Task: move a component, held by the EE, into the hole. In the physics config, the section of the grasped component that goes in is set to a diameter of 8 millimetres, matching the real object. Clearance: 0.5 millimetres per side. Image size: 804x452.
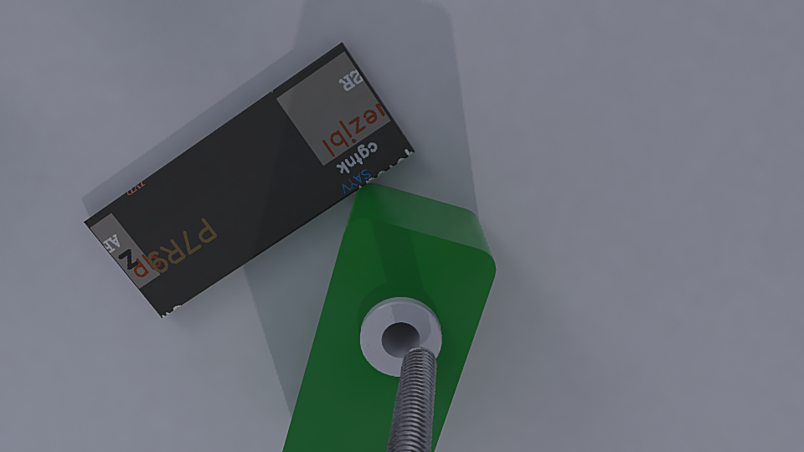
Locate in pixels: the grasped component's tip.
(419, 361)
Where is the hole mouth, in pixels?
(400, 340)
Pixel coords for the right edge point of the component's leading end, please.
(436, 362)
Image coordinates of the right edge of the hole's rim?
(420, 340)
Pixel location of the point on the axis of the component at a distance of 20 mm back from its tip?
(414, 406)
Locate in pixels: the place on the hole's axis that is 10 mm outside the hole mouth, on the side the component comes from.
(400, 359)
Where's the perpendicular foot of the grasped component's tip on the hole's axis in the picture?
(400, 347)
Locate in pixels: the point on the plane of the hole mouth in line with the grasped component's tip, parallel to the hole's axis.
(419, 354)
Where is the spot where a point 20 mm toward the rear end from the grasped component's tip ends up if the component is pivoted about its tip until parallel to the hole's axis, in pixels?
(421, 406)
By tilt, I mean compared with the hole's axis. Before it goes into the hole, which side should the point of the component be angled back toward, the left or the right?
It should be angled back toward the left.
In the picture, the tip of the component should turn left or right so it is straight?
left
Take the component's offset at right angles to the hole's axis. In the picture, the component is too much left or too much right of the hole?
Too much right
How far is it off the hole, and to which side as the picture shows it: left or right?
4.3 mm to the right
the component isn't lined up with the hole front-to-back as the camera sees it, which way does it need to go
forward, toward the camera
